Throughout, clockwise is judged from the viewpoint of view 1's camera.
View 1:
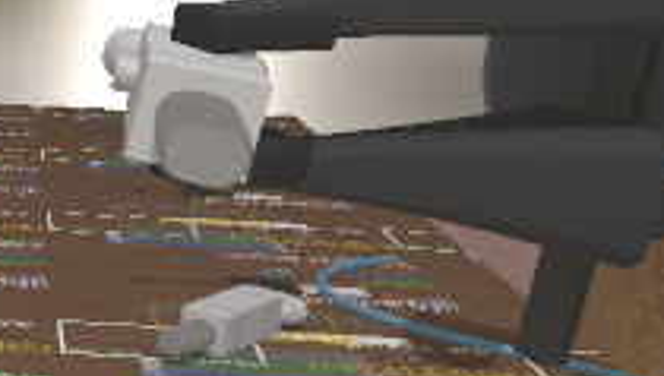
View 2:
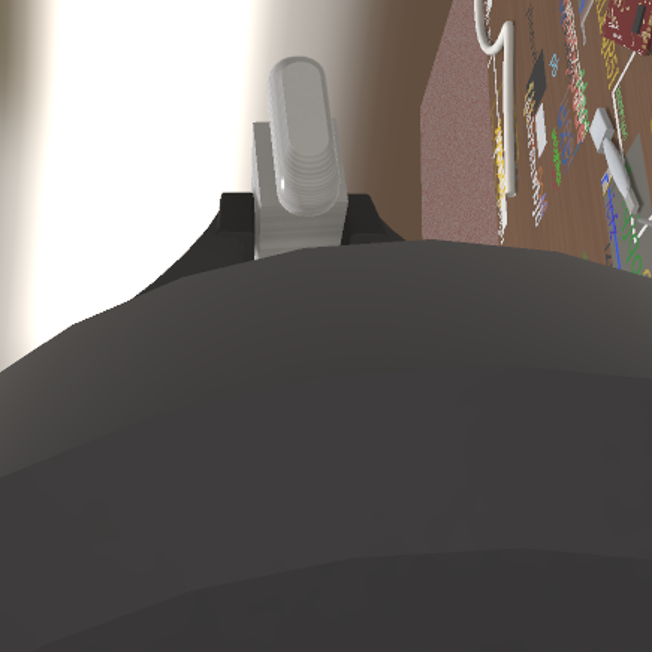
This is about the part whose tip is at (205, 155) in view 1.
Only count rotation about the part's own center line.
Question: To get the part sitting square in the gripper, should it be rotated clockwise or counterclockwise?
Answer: counterclockwise
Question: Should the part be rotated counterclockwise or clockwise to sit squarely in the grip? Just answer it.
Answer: counterclockwise
